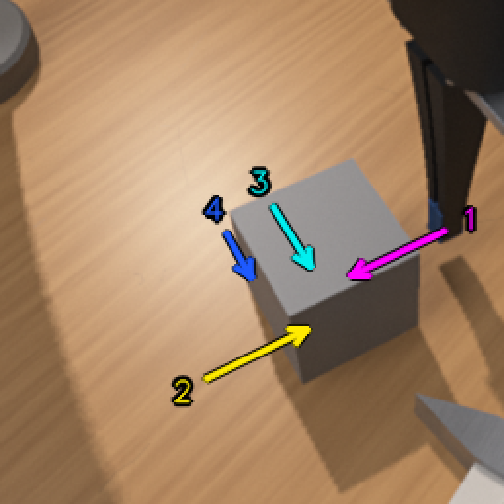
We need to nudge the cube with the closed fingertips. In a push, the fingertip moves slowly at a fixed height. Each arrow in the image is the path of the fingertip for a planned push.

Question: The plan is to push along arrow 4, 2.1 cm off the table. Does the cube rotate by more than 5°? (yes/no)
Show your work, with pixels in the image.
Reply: The push goes from [226, 233] to [251, 277].
In the image, it goes mostly down.
The center of mass is at [327, 270]. Projected to the push's height, it's at [329, 280].
The push's line passes left of the center of mass.
Pushing down, left of the center of mass, turns it counterclockwise.
Answer: yes
